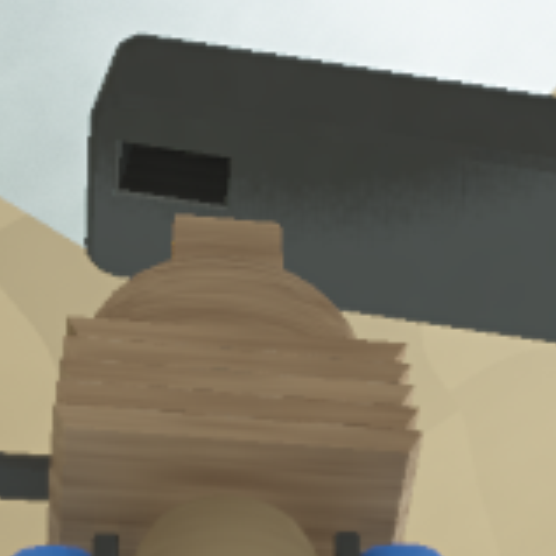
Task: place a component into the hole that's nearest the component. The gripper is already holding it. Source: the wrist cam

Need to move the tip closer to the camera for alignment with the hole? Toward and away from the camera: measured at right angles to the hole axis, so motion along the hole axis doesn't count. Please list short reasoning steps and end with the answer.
Tip at (225, 239), hole at (173, 175)
Gap along the axis ≈ 15.9 mm
Pushed straight in, it lands at (243, 163)
Its miss has a component of 30.9 px closer to the camera
Scale that way ≈ 7.09 px/mm
Offset = 30.9 / 7.09 = 4.4 mm
Final answer: no

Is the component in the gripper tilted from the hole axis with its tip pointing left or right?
left

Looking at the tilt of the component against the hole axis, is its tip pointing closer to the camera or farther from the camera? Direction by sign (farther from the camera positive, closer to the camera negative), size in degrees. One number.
9

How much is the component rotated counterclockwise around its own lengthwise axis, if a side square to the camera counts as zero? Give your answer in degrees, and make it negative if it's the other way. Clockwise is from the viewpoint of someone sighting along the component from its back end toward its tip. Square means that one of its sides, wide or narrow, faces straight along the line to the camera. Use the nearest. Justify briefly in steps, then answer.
Across its tip, its midline runs from (175, 235) to (275, 243)
Square to the camera, that would run from (175, 239) to (275, 239)
So it's rolled about 6° clockwise
Final answer: -6

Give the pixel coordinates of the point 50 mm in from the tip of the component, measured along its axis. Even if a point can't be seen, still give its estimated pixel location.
(226, 504)

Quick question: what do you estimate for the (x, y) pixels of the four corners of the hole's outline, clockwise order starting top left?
(119, 143), (229, 159), (224, 207), (117, 191)

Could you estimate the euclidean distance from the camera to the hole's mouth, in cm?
20.3 cm

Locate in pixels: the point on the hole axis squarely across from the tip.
(150, 251)

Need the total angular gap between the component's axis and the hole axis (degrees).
11°
